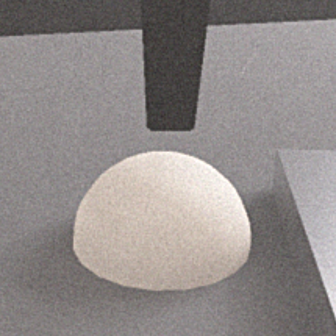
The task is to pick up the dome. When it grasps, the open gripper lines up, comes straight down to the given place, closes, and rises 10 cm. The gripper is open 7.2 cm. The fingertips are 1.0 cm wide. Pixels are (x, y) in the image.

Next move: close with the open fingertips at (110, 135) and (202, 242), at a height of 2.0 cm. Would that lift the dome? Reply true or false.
false
